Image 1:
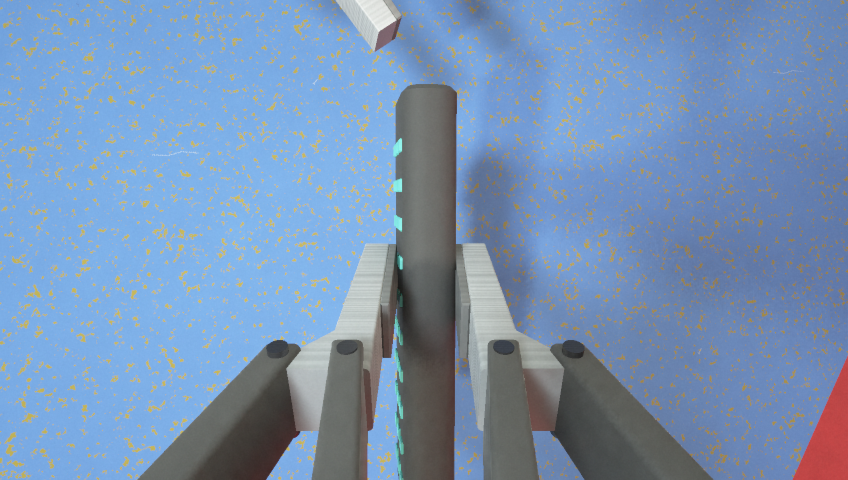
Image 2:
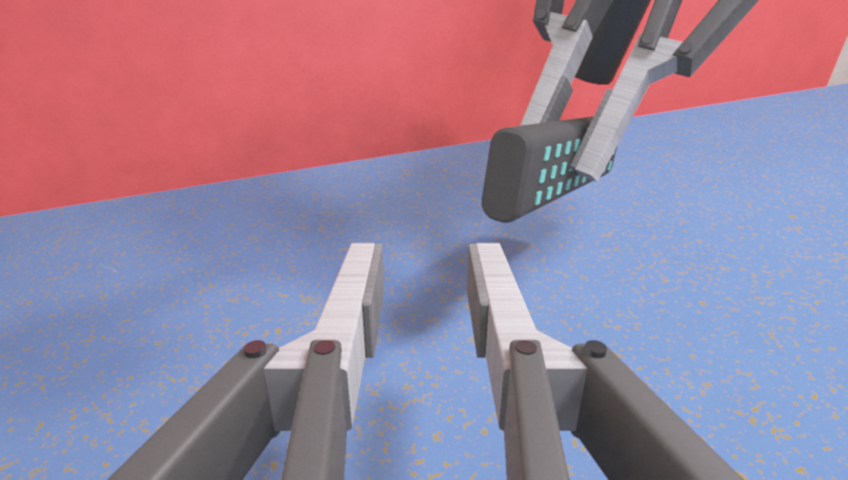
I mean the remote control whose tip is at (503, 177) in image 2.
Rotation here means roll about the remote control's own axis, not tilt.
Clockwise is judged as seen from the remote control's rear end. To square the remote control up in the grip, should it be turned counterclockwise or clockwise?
Counterclockwise

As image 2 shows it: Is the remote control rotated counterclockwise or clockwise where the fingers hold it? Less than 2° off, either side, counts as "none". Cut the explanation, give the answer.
Counterclockwise
